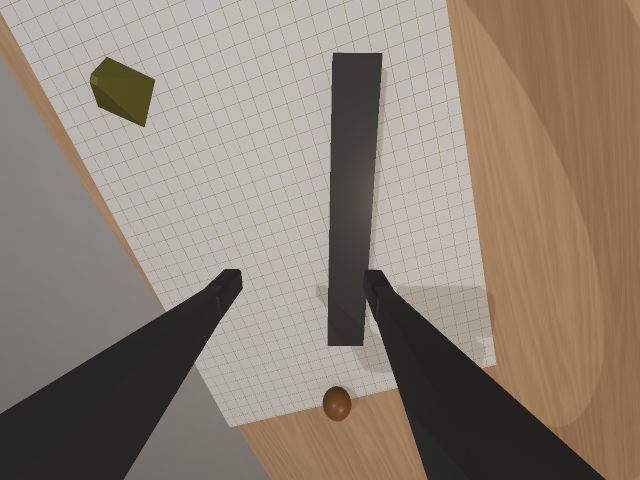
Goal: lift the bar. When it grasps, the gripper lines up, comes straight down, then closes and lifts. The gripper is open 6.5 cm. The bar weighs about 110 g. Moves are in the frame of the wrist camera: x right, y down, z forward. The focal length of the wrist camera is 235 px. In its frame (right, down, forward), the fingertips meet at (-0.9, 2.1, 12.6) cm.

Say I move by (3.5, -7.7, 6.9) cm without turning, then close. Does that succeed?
Yes.

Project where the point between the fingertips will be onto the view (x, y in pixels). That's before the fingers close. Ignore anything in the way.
(350, 172)
